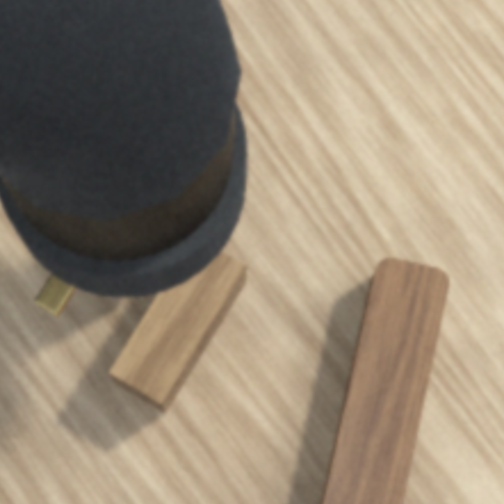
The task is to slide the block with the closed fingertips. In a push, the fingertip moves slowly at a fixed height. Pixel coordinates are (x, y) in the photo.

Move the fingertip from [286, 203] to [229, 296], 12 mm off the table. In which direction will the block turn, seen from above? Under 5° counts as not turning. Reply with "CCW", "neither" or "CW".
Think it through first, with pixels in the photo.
In the photo, it goes mostly down.
The center of mass is at [179, 326].
The push's line passes right of the center of mass.
Pushing down, right of the center of mass, turns it clockwise.
Answer: CW
